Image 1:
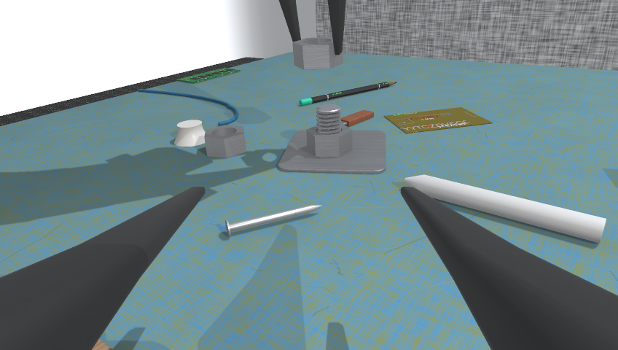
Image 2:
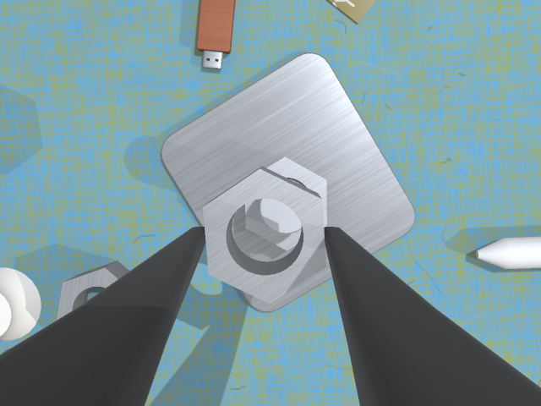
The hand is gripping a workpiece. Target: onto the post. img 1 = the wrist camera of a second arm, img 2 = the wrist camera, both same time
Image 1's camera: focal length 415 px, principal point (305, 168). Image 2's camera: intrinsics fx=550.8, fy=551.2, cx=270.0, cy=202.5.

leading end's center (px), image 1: (318, 64)
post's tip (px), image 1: (328, 107)
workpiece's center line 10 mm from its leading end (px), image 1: (317, 50)
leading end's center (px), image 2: (266, 227)
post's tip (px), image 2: (285, 207)
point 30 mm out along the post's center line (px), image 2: (285, 215)
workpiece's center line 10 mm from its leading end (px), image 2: (265, 232)
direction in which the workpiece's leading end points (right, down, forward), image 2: [0.02, -0.11, 0.99]
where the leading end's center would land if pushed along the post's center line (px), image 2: (269, 216)
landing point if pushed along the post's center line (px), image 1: (320, 107)
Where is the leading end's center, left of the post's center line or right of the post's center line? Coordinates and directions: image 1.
left
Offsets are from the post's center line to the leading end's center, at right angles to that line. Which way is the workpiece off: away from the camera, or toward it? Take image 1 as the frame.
away
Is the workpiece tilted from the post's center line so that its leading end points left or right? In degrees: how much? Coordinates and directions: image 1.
1° right
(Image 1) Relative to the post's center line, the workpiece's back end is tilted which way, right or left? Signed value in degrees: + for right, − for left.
-1
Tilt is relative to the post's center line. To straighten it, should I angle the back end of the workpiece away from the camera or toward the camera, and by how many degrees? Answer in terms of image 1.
Away from the camera, 2 degrees
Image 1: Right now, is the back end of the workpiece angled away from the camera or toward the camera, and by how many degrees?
Toward the camera, 2 degrees
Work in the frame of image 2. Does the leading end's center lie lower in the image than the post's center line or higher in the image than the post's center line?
lower
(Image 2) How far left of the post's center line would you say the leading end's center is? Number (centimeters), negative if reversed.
+0.58
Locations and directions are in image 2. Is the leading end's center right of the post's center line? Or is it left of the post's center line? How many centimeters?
0.58 cm left
